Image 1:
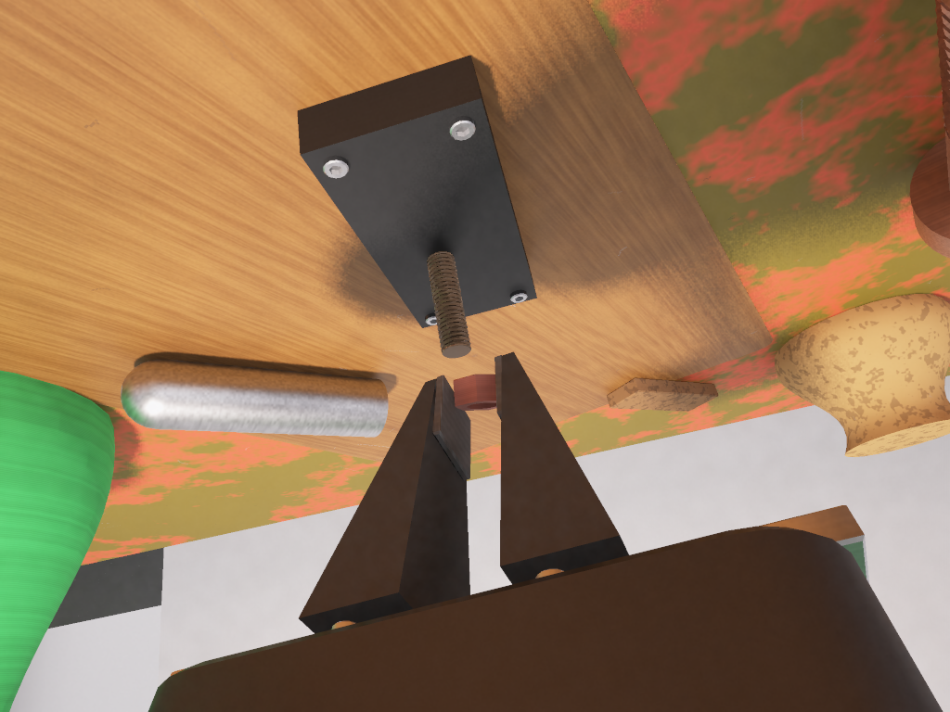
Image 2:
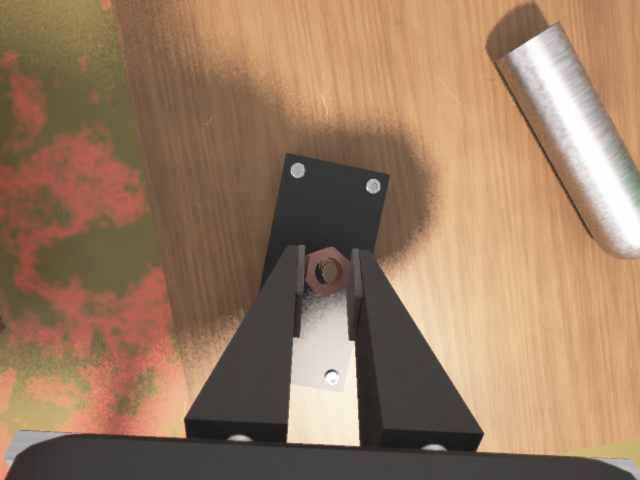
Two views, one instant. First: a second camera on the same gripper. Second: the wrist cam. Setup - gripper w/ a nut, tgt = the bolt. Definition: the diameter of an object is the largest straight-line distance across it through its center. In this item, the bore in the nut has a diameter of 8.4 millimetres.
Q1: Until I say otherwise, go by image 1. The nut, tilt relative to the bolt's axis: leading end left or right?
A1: right
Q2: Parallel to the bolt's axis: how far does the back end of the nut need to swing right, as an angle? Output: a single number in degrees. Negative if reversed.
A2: 5.5
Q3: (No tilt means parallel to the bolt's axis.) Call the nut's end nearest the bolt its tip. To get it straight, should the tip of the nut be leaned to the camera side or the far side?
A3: Lean it 10.8° to the far side.
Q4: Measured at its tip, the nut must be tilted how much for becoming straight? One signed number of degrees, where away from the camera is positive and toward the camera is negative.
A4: +10.8°
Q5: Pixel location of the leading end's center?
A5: (480, 379)
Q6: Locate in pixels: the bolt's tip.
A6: (456, 352)
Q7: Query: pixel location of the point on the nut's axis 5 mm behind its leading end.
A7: (482, 398)
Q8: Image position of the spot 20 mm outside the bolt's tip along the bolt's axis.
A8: (469, 424)
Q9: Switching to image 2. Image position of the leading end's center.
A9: (323, 271)
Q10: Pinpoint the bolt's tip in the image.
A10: (335, 273)
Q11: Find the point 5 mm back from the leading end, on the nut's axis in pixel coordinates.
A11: (327, 271)
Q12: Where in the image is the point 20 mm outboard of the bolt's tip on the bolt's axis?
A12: (341, 286)
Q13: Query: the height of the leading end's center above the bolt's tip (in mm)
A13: 9 mm
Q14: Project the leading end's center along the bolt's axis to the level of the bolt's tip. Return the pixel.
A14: (321, 266)
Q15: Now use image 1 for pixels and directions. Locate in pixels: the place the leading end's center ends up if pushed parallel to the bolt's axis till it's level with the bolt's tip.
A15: (475, 349)
